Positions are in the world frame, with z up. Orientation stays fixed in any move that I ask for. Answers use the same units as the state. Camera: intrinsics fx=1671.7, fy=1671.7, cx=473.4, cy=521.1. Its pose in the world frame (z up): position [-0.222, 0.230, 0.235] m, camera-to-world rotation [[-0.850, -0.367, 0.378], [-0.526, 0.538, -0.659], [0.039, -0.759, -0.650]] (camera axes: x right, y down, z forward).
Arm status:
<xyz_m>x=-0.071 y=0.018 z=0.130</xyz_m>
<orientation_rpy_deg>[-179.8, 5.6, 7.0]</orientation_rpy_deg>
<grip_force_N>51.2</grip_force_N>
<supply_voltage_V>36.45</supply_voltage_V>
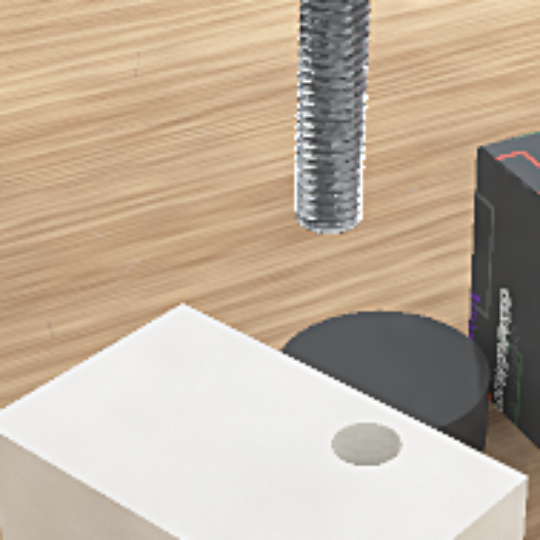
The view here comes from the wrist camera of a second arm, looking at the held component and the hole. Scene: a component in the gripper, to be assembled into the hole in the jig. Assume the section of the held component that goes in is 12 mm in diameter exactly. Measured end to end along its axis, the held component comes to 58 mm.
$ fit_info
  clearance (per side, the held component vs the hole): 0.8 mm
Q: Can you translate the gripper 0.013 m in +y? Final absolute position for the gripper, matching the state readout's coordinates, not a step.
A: x=-0.071 y=0.031 z=0.130
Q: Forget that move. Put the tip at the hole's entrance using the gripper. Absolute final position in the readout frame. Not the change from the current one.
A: x=-0.081 y=0.021 z=0.086
